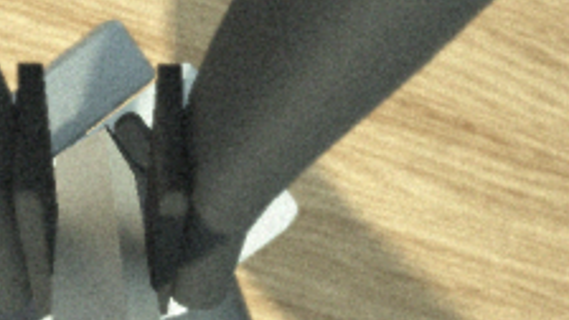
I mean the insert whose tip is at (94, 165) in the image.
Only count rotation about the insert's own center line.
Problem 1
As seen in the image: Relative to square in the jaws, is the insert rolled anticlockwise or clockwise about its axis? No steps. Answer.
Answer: anticlockwise
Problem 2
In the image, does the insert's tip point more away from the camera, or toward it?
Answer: away
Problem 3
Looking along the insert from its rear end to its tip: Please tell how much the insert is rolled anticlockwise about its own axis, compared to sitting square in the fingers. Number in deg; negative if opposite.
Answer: 31
